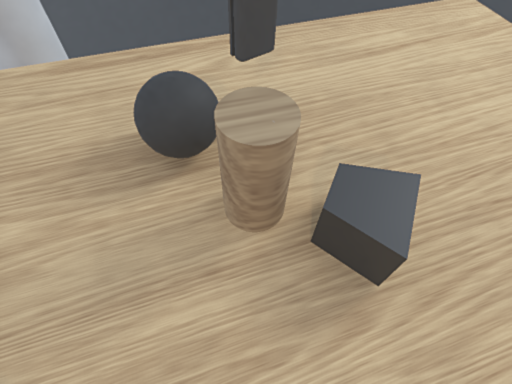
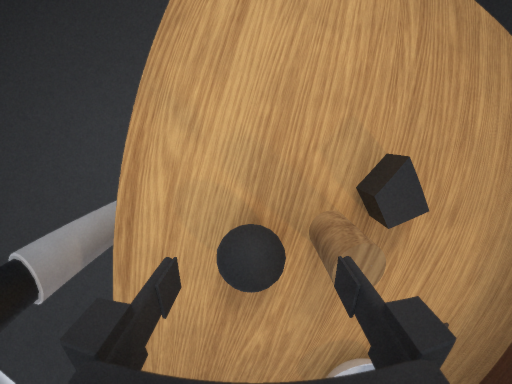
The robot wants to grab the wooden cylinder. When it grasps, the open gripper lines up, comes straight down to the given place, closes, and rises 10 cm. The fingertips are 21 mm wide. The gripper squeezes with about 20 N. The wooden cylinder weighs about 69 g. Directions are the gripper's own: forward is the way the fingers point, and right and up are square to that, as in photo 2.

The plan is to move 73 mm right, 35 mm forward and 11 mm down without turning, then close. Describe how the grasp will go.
It's held firmly, and lifts cleanly.
